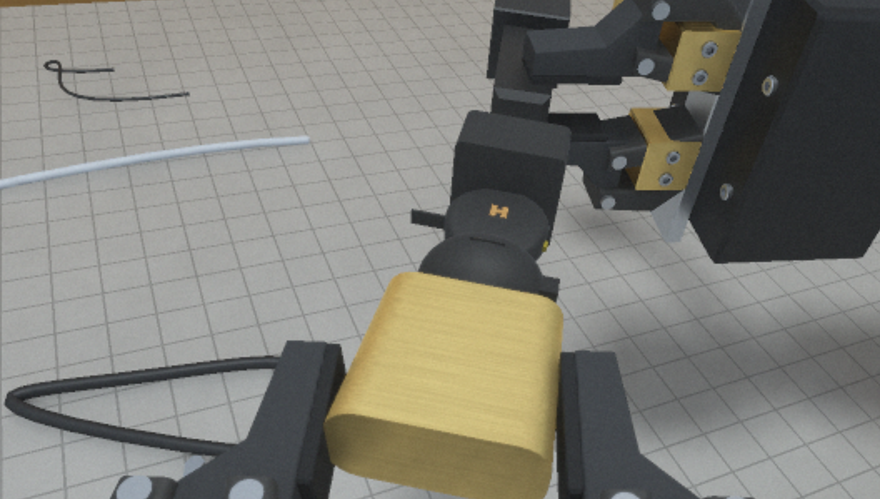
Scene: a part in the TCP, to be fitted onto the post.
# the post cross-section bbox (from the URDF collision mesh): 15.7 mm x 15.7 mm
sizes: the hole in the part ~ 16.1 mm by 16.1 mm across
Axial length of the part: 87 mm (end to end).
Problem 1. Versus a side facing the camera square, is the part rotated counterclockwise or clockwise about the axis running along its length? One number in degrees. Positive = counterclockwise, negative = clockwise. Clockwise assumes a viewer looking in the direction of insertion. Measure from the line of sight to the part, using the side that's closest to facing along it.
5
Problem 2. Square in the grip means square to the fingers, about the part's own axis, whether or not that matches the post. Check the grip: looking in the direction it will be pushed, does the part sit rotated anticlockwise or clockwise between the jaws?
It sits rotated clockwise between the jaws.
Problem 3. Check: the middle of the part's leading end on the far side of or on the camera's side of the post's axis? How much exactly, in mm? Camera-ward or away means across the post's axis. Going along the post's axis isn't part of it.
Camera's side, 6.1 mm
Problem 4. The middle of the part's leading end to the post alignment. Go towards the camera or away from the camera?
Away
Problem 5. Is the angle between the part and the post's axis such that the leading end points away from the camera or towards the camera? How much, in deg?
Away, 2°
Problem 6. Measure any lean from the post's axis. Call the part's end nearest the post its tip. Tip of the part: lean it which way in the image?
Left
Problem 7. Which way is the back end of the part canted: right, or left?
It's canted left.
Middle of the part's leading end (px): (513, 163)
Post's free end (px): (518, 121)
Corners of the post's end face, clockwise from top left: (499, 98), (542, 104), (536, 142), (494, 136)
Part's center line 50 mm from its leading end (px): (477, 301)
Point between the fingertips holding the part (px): (451, 369)
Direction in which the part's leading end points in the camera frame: [0.16, -0.67, 0.72]
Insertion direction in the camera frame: [0.09, -0.71, 0.70]
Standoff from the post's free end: 29.8 mm
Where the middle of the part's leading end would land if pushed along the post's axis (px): (520, 100)
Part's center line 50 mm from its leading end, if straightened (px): (495, 310)
